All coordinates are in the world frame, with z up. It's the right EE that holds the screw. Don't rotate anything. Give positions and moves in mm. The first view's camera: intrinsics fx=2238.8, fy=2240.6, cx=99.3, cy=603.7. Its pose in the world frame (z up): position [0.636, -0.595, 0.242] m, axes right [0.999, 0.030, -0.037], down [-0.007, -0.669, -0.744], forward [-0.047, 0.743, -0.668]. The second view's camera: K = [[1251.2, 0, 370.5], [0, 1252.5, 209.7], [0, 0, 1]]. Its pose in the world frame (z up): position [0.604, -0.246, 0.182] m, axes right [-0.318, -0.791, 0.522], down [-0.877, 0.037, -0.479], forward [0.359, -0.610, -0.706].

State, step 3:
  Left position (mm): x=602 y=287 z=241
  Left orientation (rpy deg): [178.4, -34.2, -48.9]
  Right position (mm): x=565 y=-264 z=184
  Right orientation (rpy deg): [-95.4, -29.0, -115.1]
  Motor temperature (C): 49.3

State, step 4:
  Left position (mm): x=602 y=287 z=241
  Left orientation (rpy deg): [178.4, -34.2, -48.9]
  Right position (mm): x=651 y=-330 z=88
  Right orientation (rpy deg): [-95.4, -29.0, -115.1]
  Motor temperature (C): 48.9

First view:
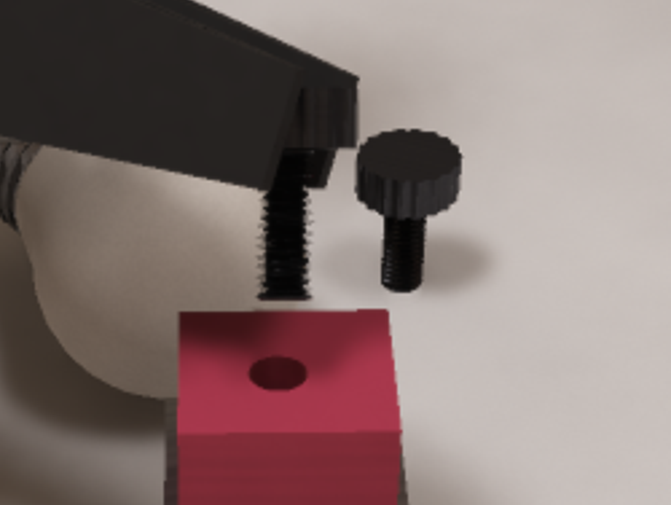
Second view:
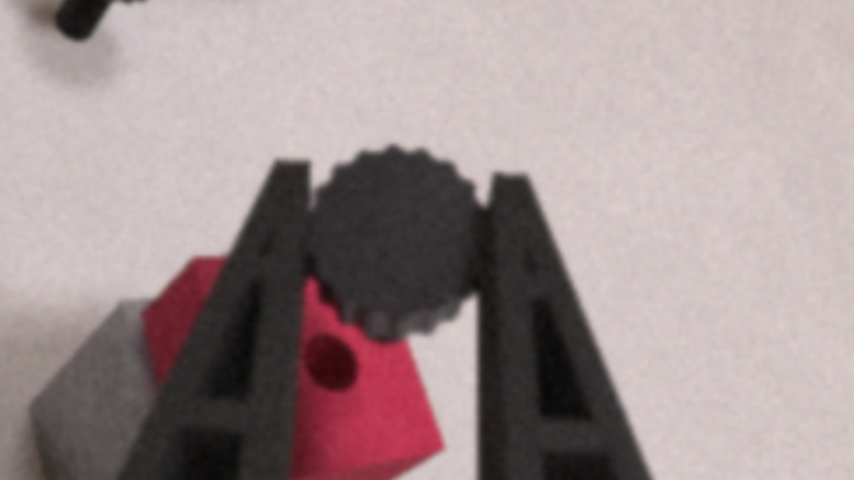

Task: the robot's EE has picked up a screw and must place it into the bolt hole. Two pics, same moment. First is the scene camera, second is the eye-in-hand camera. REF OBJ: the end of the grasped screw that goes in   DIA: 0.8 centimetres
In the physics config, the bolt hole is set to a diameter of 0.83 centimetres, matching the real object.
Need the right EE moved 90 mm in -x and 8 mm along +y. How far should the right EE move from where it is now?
x=-90 y=8 z=0
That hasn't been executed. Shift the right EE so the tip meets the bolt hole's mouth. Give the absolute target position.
x=650 y=-329 z=75
